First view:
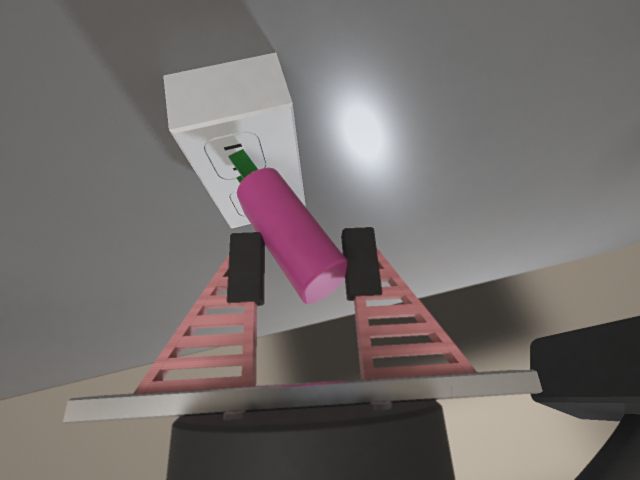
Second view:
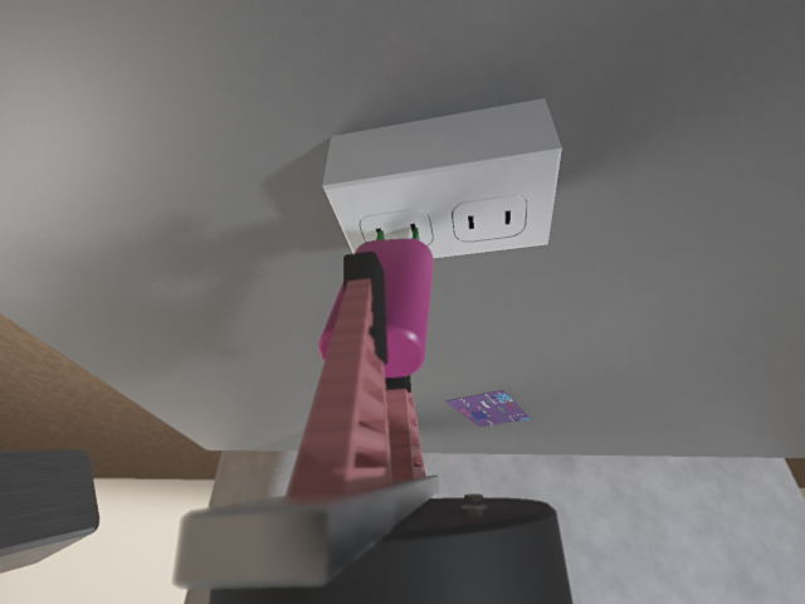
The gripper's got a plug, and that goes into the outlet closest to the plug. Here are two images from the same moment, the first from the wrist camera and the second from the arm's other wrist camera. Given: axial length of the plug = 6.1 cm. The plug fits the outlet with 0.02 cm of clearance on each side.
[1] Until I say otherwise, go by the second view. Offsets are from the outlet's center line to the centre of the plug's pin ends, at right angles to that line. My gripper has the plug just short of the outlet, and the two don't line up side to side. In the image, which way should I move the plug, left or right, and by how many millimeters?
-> Left, 1.0 mm
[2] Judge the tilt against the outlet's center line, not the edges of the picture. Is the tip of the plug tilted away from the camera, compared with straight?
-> Yes
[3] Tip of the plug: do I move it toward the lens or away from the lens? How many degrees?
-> Toward the lens, 18°
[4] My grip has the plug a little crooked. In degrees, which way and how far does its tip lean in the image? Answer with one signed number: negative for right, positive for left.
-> -6°
